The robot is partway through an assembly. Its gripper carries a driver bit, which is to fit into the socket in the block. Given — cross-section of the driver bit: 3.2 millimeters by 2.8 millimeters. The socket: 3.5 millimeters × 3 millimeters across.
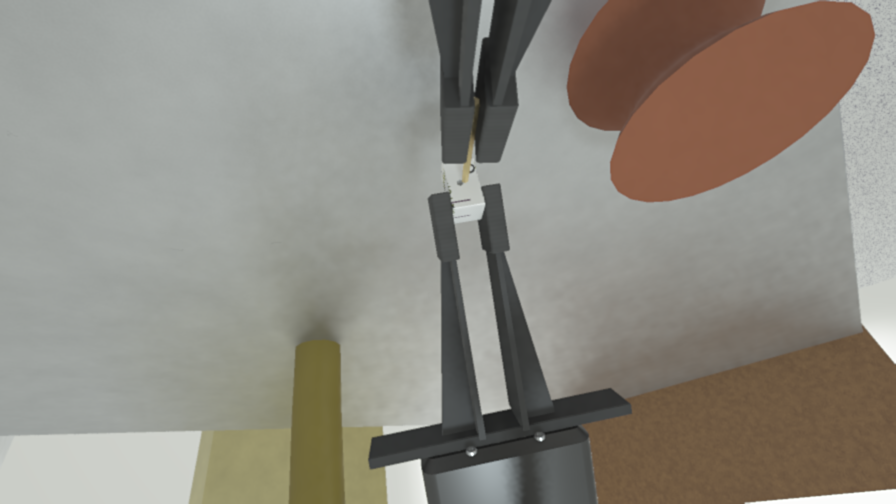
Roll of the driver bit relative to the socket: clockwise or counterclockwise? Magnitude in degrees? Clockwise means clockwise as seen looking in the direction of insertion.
Can't tell exactly from this view: somewhere between 37° clockwise and 2° counterclockwise. A closer look or another angle would help.
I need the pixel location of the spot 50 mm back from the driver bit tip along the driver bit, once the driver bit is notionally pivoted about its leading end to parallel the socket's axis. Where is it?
[476, 98]
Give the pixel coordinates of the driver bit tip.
[464, 180]
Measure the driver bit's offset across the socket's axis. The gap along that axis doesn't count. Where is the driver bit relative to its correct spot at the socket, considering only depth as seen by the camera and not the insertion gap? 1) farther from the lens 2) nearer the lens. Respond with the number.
1
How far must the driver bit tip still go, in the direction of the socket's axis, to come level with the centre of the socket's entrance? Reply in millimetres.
0.7 mm
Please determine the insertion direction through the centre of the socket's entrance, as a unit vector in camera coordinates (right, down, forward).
[-0.01, 0.35, 0.94]
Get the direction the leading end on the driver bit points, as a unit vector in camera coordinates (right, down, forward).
[0.02, 0.22, 0.97]
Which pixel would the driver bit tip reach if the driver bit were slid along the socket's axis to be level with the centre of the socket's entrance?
[464, 181]
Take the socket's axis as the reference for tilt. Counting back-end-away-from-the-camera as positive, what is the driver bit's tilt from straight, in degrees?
-8 degrees
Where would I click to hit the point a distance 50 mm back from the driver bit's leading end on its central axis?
[473, 116]
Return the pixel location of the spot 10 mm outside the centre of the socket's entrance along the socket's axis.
[461, 170]
